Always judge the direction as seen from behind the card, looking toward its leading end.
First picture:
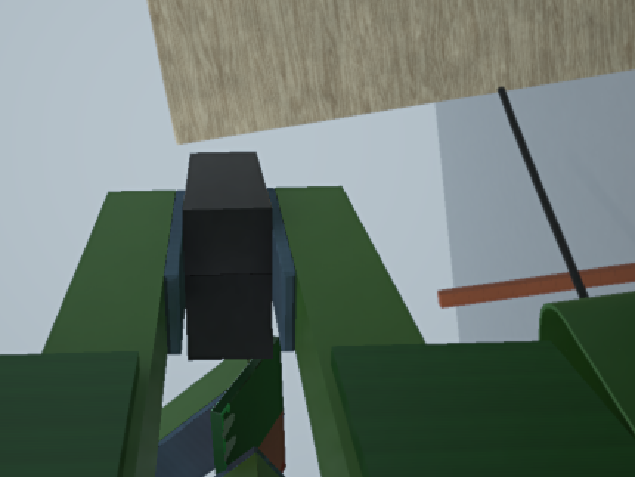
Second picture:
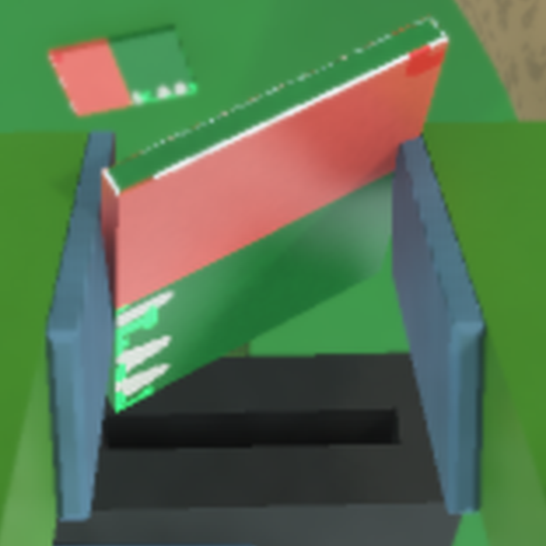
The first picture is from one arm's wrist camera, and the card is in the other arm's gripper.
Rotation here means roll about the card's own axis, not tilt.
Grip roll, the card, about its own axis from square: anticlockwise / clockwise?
Anticlockwise
